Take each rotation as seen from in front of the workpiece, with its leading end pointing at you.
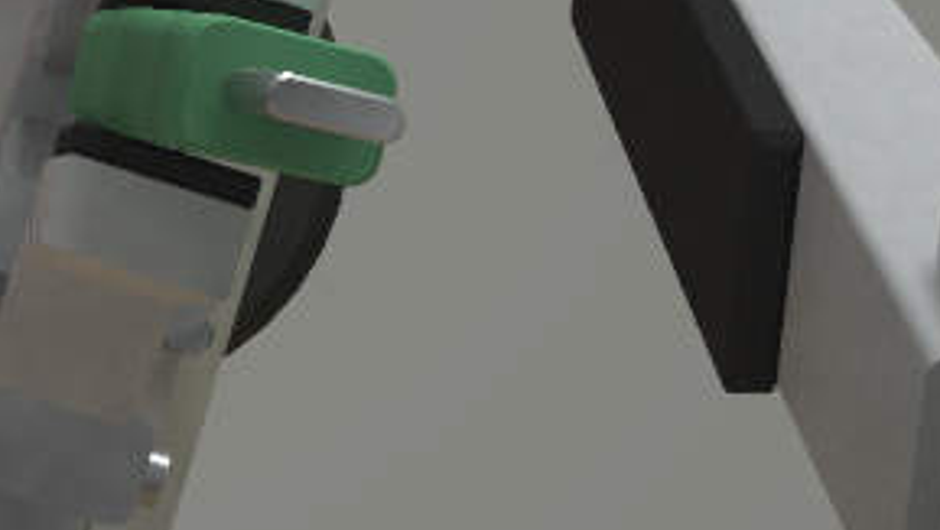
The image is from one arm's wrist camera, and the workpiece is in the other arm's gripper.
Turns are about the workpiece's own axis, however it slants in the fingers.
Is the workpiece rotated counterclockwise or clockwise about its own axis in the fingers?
Counterclockwise
